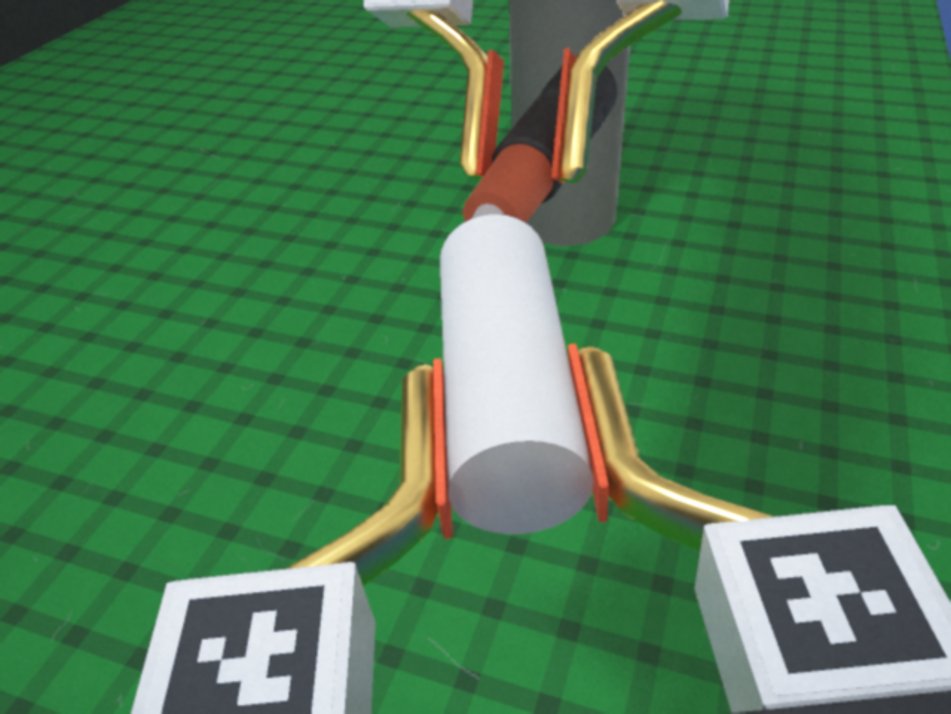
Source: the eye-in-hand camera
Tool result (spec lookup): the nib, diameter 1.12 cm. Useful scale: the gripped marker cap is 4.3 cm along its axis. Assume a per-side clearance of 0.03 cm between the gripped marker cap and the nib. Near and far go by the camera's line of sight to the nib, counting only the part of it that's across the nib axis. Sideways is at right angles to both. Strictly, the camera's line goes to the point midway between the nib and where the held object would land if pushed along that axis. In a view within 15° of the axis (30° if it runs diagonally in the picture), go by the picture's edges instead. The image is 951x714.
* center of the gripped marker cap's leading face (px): [492, 259]
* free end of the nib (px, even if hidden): [465, 253]
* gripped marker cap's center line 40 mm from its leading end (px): [518, 471]
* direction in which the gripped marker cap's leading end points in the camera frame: [-0.06, -0.65, 0.75]
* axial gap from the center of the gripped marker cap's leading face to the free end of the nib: 6 mm
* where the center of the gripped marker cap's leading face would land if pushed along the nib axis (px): [507, 238]
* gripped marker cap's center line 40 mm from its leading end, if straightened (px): [357, 458]
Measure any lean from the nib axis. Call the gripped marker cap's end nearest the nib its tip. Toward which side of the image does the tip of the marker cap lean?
Left
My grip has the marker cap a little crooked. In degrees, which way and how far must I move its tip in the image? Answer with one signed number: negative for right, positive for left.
-22°
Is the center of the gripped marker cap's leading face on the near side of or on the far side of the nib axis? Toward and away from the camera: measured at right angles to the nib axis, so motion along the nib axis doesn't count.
near side
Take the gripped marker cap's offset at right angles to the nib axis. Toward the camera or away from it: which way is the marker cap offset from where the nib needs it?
Toward
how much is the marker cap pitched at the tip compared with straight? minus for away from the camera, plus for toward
-15°
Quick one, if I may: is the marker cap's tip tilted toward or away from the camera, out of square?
Away
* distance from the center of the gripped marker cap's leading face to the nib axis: 8 mm
